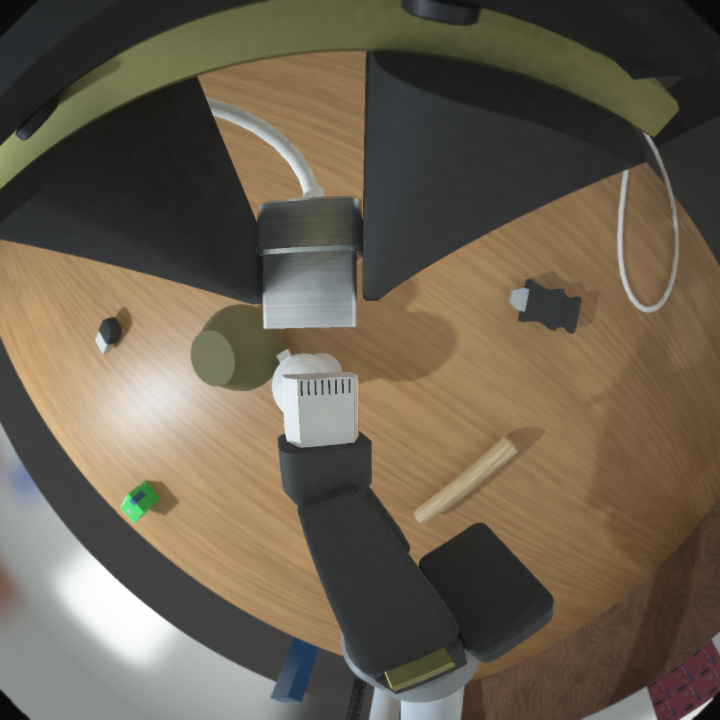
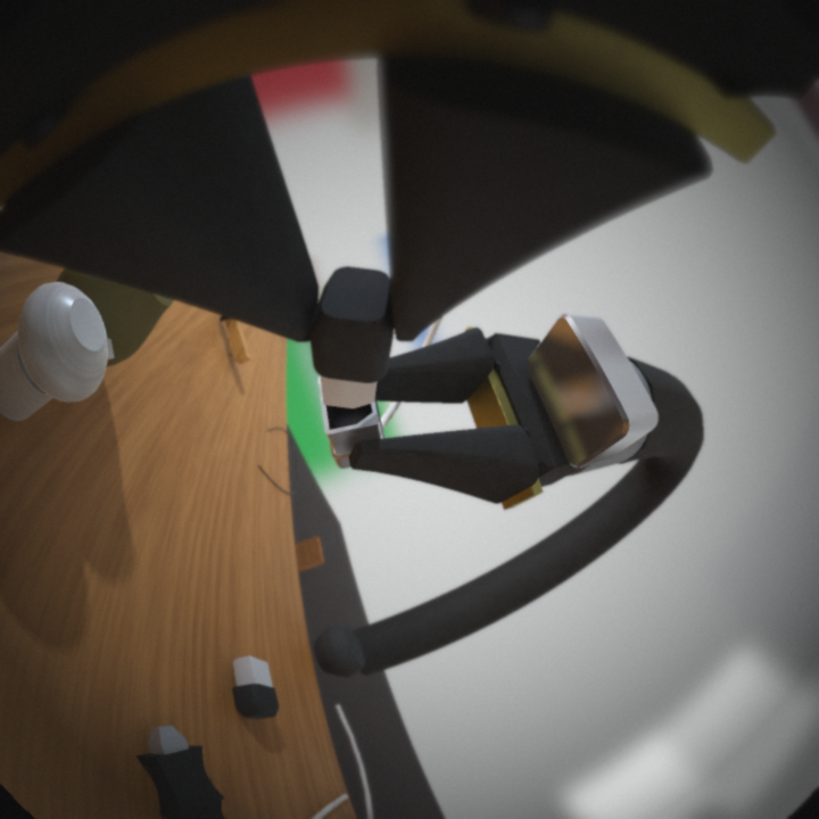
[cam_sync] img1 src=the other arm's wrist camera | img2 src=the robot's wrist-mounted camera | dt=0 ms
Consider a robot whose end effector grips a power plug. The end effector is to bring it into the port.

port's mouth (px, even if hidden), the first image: [313, 324]
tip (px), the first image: [320, 375]
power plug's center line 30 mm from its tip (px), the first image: [325, 481]
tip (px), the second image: [353, 380]
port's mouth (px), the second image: [347, 398]
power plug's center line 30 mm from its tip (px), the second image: [356, 307]
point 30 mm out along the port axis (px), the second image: [332, 341]
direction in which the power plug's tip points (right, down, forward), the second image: [-0.16, 0.47, 0.87]
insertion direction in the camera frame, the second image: [-0.02, 0.46, 0.89]
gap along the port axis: 13 mm
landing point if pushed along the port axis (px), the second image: [357, 401]
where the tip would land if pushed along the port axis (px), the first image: [318, 325]

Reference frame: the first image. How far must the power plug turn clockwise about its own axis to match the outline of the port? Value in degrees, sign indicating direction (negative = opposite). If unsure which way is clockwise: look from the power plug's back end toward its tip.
-17

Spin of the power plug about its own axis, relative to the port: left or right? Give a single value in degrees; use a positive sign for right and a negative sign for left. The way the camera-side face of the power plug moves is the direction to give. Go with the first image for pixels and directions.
17

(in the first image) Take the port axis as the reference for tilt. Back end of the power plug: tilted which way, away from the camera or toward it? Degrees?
Toward the camera, 8°

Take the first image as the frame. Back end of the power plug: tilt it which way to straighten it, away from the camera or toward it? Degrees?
Away from the camera, 8°

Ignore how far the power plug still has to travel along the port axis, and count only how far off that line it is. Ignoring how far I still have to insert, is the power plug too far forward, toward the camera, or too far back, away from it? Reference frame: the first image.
It's too far forward.

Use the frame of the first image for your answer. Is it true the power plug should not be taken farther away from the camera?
No
